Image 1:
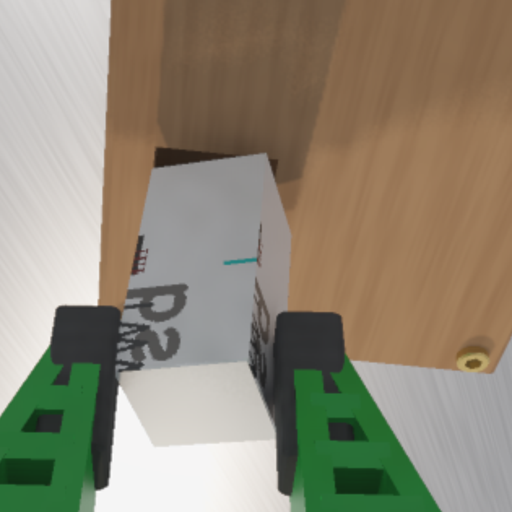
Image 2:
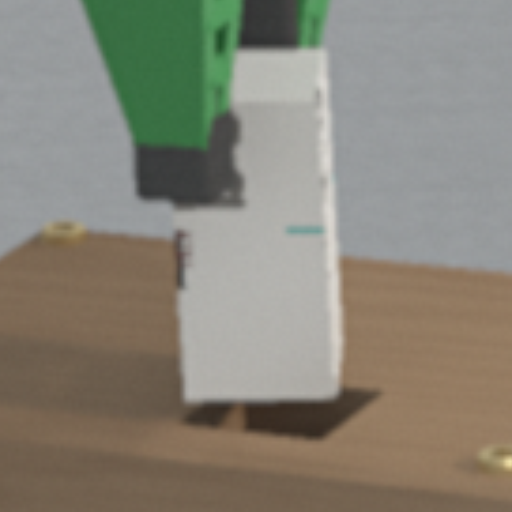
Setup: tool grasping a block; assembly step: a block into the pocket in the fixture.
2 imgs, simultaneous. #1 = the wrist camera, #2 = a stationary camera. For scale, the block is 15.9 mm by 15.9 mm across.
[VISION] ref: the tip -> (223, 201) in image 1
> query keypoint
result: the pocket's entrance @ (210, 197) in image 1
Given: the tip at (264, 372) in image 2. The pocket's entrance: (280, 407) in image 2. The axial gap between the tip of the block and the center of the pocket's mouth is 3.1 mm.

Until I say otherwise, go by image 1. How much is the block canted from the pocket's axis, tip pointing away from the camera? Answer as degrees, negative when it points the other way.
-1

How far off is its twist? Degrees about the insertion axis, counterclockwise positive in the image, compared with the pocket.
+21

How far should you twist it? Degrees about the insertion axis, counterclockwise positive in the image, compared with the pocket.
-21

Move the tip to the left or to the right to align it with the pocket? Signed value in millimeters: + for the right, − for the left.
-1.9

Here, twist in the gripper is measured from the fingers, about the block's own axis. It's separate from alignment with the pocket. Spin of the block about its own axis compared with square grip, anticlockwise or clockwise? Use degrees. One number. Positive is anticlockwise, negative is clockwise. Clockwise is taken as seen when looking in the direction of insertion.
17

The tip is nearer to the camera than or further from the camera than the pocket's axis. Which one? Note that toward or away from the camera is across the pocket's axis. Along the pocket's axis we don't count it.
Nearer

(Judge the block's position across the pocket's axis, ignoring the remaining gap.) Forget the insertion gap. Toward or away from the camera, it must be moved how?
Away from the camera

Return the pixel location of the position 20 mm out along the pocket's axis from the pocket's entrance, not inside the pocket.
(204, 304)

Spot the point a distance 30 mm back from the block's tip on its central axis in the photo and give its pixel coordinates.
(201, 379)

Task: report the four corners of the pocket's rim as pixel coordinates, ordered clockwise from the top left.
(155, 146), (278, 159), (261, 244), (147, 232)

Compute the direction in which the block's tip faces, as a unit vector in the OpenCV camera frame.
[0.10, -0.70, 0.71]

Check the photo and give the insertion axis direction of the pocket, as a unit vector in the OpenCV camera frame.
[0.04, -0.69, 0.72]

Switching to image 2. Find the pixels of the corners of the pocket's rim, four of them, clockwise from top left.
(174, 424), (241, 375), (386, 391), (321, 441)

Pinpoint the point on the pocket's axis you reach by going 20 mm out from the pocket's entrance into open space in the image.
(270, 229)

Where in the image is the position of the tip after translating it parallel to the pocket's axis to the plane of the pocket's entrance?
(265, 400)

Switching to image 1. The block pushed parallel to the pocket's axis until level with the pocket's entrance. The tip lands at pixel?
(224, 186)
